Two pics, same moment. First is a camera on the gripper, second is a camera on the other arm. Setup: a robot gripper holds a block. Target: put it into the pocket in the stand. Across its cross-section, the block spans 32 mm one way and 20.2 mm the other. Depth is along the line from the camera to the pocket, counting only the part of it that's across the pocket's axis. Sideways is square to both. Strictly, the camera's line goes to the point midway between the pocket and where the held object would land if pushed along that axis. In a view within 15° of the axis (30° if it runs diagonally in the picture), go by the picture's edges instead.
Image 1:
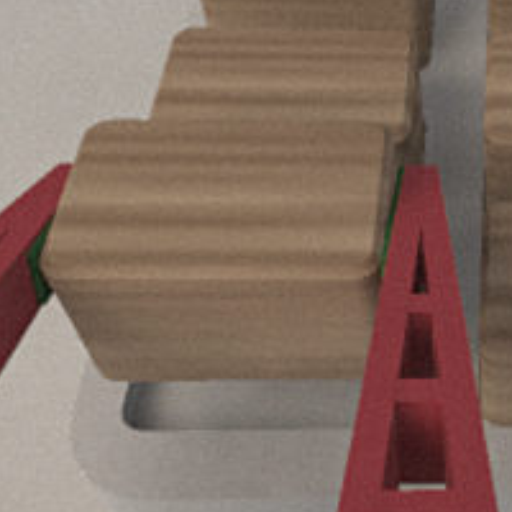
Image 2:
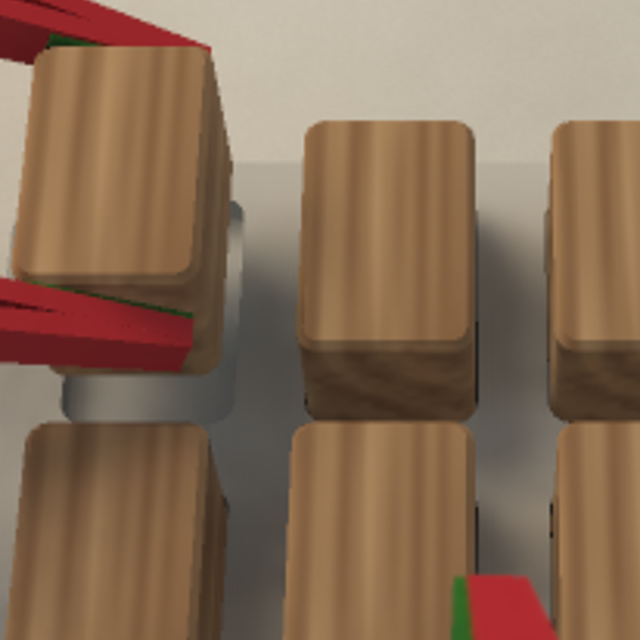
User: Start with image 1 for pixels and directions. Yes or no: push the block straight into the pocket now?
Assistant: Yes. It's lined up and straight, so push it straight in.

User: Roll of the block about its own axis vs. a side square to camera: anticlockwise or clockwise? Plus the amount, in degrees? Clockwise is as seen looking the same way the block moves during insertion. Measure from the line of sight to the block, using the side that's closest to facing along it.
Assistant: clockwise, 22 degrees

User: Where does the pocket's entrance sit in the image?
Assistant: (274, 350)

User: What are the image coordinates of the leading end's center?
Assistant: (260, 305)

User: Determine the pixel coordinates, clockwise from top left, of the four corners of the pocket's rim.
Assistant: (155, 279), (414, 279), (403, 428), (115, 431)

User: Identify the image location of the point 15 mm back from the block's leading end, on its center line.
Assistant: (236, 226)

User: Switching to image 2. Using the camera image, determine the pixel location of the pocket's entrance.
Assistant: (154, 307)

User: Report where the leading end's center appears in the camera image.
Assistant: (142, 262)

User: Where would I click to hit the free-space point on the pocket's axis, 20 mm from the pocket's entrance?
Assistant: (129, 215)

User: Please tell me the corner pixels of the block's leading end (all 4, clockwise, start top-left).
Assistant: (75, 158), (226, 158), (213, 372), (54, 373)

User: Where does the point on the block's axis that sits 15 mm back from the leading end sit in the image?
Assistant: (122, 189)

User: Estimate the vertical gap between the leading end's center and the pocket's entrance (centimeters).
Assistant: 1.0 cm

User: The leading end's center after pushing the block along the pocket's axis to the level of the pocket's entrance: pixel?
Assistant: (154, 307)

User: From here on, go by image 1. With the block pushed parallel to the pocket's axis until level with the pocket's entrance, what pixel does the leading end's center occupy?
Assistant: (274, 350)
